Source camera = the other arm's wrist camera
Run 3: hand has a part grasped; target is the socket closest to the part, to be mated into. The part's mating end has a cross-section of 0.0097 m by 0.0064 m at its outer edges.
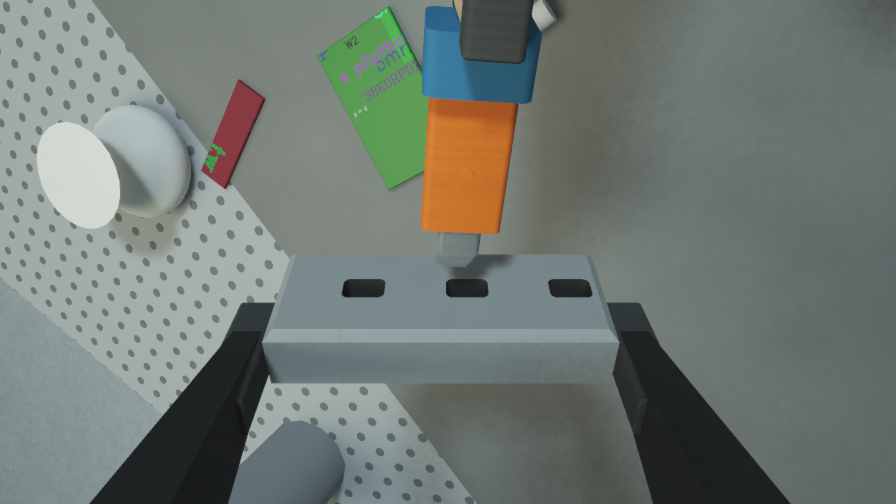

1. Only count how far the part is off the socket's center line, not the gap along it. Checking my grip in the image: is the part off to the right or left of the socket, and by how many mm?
Left, 3 mm
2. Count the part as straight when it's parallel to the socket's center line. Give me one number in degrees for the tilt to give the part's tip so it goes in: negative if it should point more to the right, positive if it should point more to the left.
-4°
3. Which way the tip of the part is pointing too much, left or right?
It points too much to the left.
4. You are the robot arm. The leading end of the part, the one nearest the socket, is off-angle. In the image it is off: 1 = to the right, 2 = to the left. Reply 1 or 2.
2
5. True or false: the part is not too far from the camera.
True
